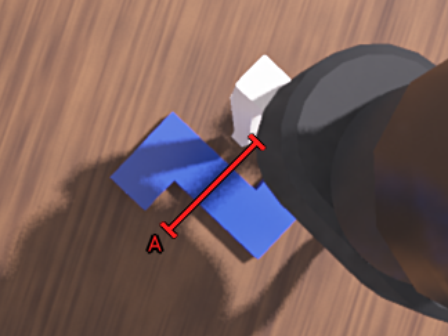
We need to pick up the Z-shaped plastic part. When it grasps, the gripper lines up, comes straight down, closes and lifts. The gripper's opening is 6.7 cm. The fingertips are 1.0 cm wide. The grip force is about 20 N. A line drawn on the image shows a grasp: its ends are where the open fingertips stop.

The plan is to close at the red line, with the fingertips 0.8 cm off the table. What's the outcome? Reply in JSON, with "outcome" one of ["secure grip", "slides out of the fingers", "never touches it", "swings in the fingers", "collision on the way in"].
{"outcome": "secure grip"}
